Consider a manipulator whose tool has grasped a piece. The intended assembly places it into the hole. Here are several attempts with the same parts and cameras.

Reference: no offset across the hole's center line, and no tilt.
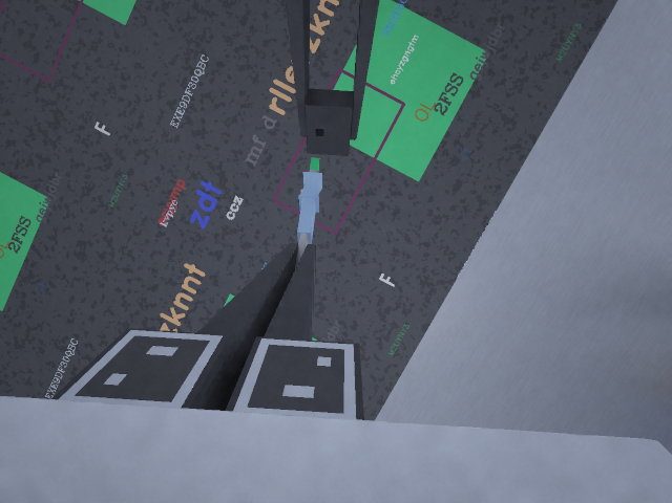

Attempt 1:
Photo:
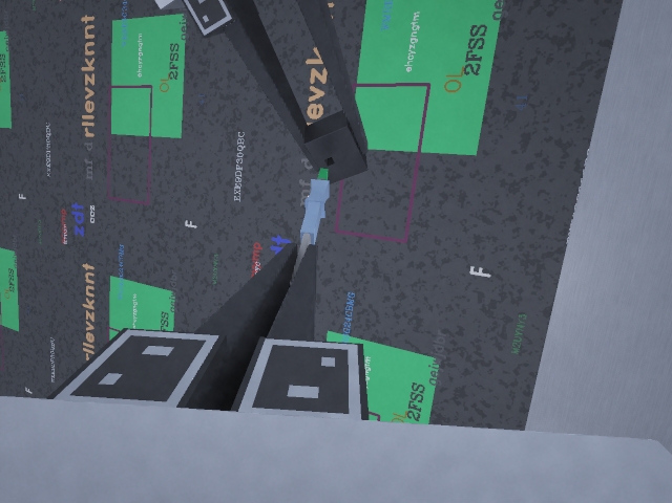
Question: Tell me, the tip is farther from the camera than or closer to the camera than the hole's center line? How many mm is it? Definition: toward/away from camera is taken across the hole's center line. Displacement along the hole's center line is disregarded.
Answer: 1.1 mm closer
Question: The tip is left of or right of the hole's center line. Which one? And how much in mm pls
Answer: 2.8 mm left
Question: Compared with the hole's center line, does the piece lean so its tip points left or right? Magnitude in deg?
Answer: 8 degrees right
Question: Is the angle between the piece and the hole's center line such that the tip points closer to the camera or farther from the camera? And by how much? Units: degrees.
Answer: 4 degrees farther
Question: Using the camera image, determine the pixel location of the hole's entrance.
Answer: [329, 161]

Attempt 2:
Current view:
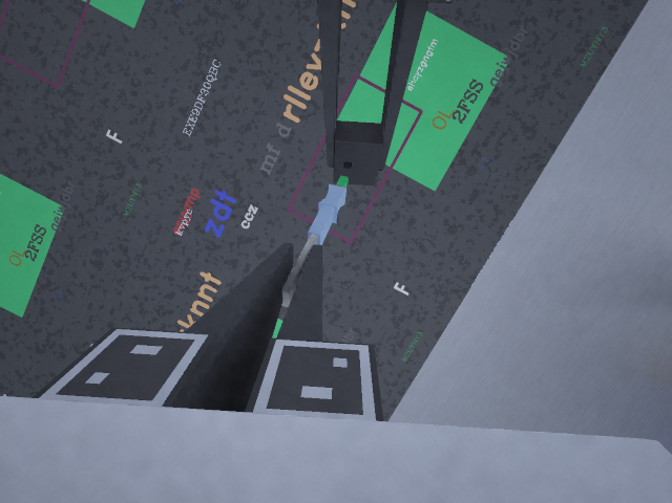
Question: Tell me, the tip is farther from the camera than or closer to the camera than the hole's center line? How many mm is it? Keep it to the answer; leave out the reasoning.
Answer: 0.1 mm farther
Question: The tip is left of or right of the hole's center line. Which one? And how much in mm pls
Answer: 1.2 mm left
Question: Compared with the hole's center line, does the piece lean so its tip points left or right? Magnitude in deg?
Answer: 13 degrees right
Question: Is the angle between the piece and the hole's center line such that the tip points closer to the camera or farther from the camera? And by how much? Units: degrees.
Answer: 13 degrees farther
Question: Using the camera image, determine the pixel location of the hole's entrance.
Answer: [347, 165]

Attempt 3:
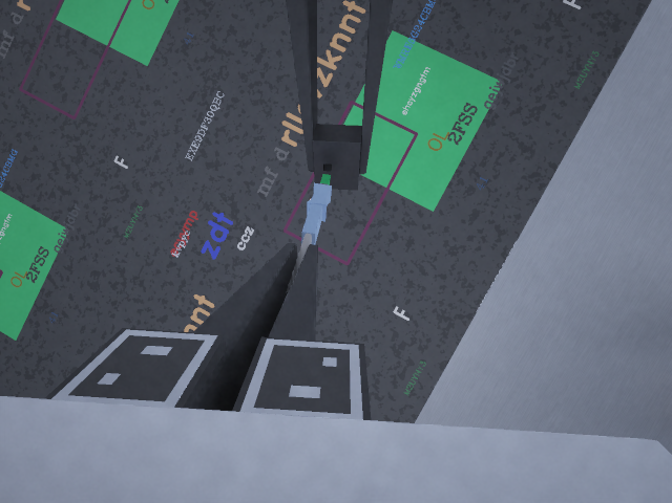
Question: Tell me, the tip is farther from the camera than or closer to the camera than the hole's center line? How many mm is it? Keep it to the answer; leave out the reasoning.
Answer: 2.9 mm farther
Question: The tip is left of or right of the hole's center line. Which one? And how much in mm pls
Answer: 0.6 mm right
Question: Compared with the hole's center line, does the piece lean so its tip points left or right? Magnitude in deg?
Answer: 4 degrees right
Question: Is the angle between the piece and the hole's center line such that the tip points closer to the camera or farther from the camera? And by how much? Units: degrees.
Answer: 6 degrees farther
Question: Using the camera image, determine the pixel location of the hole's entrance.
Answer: [327, 167]

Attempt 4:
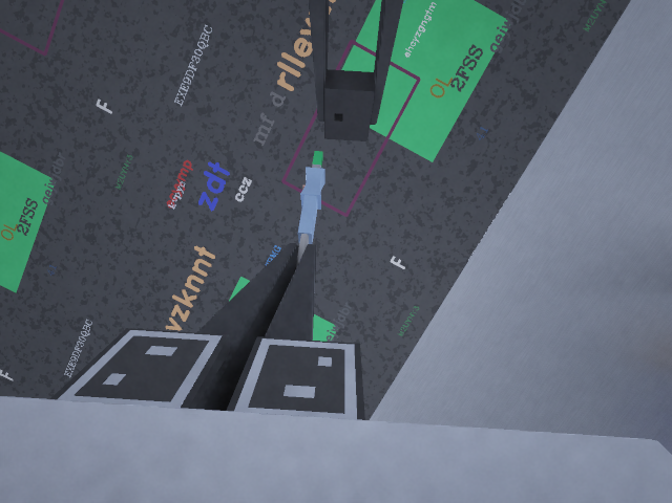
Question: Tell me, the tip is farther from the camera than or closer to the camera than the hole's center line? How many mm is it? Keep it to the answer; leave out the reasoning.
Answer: 3.9 mm farther
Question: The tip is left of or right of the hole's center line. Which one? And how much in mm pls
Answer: 8.4 mm left
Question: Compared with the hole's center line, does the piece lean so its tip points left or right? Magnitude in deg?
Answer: 2 degrees right
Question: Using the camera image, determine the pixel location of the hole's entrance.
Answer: [338, 117]

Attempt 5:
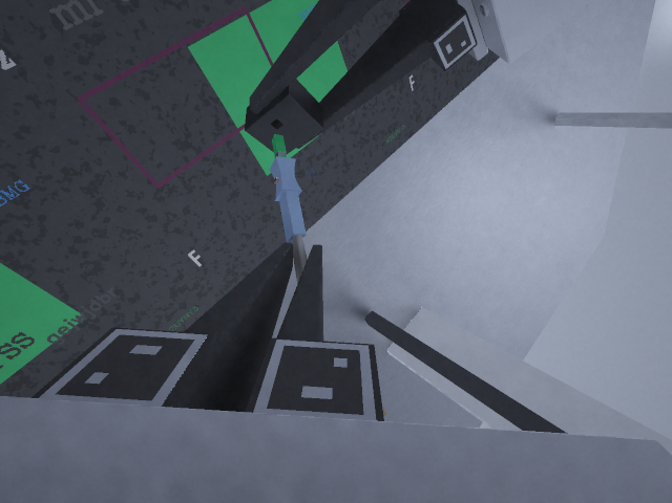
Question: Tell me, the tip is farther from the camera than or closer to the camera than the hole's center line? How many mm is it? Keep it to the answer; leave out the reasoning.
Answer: 1.9 mm closer
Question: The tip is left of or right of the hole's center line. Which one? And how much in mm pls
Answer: 0.4 mm right
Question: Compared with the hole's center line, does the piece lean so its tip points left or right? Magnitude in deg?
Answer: 10 degrees left
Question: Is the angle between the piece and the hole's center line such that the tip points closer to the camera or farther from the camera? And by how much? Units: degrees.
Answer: 8 degrees closer
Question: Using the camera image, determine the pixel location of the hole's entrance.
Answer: [276, 124]

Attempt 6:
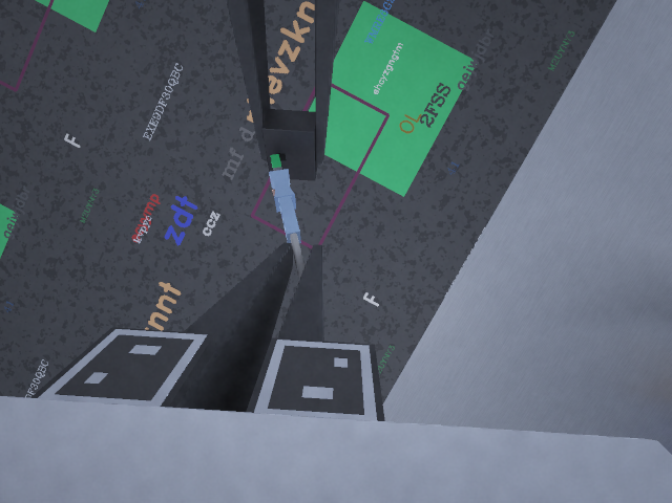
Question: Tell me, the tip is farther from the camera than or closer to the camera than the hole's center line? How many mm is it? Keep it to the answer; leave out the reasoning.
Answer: 0.5 mm closer
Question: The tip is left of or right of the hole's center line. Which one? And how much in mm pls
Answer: 2.9 mm left
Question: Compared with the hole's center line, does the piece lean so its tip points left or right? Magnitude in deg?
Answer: 18 degrees left
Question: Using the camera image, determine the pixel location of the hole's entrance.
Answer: [281, 157]

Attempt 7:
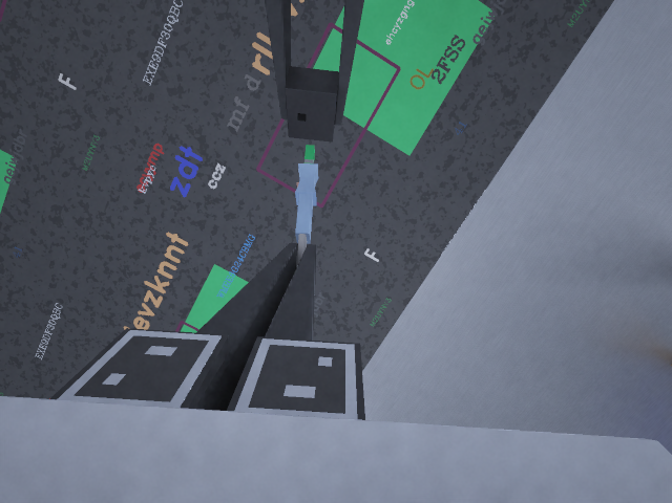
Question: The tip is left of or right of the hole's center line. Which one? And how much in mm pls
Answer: 6.9 mm right
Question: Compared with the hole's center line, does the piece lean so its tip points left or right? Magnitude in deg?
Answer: 2 degrees left
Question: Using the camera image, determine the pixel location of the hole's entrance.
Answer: [301, 117]
